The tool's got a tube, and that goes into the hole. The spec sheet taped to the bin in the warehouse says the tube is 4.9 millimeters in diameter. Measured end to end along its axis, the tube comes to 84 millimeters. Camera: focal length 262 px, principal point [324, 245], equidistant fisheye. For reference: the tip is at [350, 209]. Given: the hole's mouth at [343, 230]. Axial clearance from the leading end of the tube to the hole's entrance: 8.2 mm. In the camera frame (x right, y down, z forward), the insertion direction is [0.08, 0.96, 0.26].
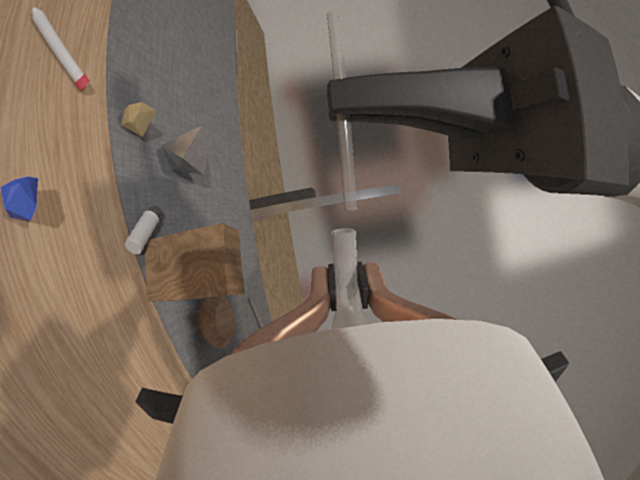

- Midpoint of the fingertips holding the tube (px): [328, 102]
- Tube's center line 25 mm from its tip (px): [345, 144]
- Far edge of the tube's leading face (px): [350, 209]
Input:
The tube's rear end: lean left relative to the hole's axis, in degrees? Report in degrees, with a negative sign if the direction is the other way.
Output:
0
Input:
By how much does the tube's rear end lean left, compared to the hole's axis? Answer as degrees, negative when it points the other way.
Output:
0
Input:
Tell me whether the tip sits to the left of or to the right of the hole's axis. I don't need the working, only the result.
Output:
Right
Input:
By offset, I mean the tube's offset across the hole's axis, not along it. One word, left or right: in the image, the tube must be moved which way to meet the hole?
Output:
left
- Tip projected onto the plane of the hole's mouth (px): [351, 230]
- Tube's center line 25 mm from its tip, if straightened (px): [345, 144]
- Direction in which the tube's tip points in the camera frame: [0.08, 0.96, 0.26]
